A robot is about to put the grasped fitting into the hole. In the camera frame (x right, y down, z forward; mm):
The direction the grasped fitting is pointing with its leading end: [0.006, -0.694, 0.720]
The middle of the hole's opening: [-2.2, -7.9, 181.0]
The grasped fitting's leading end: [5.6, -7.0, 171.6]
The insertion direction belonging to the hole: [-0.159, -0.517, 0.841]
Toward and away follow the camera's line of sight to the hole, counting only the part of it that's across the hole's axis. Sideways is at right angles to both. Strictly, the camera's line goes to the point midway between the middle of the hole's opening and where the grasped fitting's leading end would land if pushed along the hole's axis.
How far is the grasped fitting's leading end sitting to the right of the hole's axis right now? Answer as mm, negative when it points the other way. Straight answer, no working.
7.3

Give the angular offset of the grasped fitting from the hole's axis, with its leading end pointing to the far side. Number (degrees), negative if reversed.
-9

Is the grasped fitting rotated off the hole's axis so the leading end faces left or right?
Right

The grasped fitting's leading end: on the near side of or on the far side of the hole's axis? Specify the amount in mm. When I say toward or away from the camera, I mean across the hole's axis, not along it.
2.1 mm to the near side
